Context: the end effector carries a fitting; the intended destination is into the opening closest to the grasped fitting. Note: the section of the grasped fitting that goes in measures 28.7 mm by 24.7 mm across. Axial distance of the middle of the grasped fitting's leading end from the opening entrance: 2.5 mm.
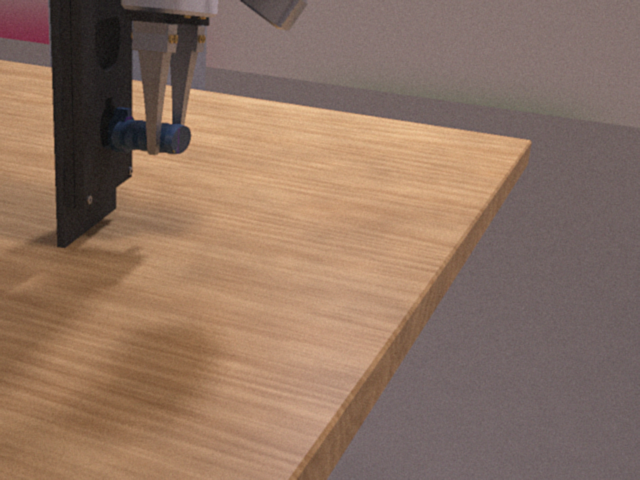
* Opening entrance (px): [109, 126]
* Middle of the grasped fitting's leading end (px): [115, 132]
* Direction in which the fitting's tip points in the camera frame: [-0.98, -0.12, 0.13]
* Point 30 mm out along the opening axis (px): [153, 131]
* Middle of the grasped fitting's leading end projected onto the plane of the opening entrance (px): [111, 132]
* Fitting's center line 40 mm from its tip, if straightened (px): [174, 139]

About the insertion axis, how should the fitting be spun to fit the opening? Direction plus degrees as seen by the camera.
CCW 5.8°

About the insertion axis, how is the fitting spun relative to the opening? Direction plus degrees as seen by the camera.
CW 5.8°

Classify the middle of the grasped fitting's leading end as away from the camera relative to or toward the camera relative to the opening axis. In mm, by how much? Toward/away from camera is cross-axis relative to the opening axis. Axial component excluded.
Away, 5.2 mm

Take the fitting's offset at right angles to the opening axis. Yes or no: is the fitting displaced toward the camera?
No

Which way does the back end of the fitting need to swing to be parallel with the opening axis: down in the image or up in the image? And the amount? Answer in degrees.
Down, 0.2°
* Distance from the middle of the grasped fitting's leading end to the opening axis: 6.2 mm
